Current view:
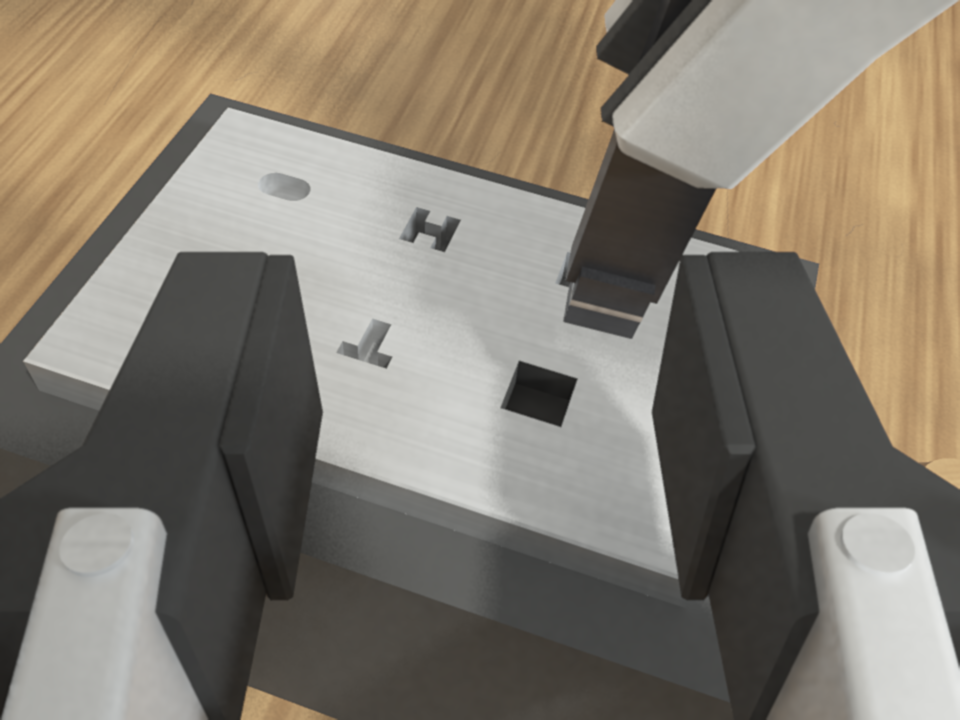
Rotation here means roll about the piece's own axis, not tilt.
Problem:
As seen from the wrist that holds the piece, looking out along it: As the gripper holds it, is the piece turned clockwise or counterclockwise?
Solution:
clockwise
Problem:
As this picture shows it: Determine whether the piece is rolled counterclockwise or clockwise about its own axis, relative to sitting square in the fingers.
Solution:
clockwise
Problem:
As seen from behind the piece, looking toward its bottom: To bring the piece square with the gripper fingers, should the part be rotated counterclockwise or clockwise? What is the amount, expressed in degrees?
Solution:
counterclockwise, 9°
